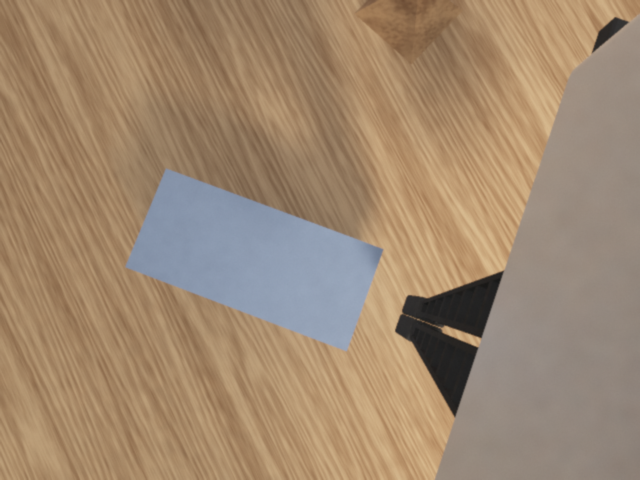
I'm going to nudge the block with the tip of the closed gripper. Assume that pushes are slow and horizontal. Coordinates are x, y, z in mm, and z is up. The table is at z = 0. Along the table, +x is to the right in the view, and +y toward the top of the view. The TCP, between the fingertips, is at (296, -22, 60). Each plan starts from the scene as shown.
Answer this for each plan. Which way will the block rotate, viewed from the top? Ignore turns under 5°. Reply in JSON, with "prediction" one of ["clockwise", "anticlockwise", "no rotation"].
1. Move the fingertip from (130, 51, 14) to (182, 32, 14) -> {"prediction": "no rotation"}
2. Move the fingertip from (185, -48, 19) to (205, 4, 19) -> {"prediction": "clockwise"}
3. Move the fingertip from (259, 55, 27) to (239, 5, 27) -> {"prediction": "clockwise"}
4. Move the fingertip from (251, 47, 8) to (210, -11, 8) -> {"prediction": "no rotation"}
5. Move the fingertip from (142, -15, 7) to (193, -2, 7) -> {"prediction": "clockwise"}
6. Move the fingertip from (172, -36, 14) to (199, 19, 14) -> {"prediction": "clockwise"}
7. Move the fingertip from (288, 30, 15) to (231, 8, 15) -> {"prediction": "clockwise"}
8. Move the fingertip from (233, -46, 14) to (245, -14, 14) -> {"prediction": "anticlockwise"}
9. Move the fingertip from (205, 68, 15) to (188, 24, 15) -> {"prediction": "anticlockwise"}
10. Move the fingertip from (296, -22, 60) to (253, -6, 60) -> {"prediction": "no rotation"}
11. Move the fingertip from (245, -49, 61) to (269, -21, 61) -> {"prediction": "anticlockwise"}
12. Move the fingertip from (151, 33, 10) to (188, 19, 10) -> {"prediction": "no rotation"}
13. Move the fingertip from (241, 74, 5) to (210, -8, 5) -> {"prediction": "anticlockwise"}
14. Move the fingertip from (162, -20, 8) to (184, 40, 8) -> {"prediction": "clockwise"}
